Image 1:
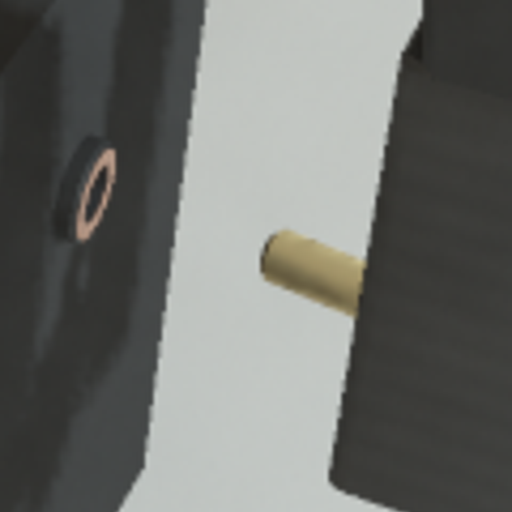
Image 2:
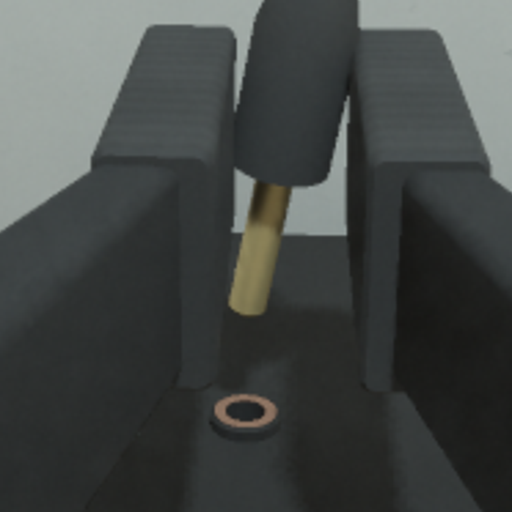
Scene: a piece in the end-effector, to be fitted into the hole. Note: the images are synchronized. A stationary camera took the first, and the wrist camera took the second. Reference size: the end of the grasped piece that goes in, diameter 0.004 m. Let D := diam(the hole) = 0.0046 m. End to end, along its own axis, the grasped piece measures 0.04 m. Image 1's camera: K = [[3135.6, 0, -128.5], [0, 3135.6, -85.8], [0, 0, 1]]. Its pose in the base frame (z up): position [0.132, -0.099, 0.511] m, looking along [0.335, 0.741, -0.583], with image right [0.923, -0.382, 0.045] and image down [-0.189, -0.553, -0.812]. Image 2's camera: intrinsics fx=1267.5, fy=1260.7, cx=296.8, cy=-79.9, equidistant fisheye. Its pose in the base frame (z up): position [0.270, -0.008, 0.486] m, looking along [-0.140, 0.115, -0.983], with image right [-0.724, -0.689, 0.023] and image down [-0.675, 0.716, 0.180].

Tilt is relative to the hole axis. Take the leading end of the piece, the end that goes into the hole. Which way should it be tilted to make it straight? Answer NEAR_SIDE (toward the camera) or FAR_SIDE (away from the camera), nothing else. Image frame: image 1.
NEAR_SIDE
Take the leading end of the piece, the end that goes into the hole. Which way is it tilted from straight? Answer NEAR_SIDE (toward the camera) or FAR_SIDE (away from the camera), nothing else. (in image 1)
FAR_SIDE
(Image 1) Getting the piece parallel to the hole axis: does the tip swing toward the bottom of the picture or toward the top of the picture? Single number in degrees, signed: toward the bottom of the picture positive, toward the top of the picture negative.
+3
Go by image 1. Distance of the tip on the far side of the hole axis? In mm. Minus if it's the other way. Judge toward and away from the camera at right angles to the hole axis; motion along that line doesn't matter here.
+0.2
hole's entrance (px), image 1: [96, 194]
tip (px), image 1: [269, 251]
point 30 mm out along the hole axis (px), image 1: [499, 333]
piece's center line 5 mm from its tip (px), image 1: [332, 278]
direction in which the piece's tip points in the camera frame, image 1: [-0.82, -0.31, 0.48]
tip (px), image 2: [246, 309]
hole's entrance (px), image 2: [245, 411]
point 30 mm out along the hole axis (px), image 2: [252, 166]
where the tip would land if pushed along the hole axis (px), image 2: [243, 411]
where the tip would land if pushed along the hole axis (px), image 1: [97, 192]
